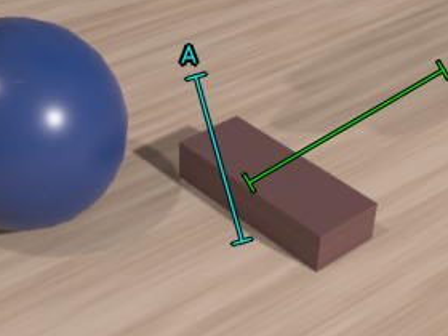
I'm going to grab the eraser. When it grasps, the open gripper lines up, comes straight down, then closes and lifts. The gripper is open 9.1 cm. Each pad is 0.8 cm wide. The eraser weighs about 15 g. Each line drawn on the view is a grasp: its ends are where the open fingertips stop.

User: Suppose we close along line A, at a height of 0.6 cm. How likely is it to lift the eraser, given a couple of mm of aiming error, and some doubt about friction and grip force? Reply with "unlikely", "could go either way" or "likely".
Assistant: unlikely
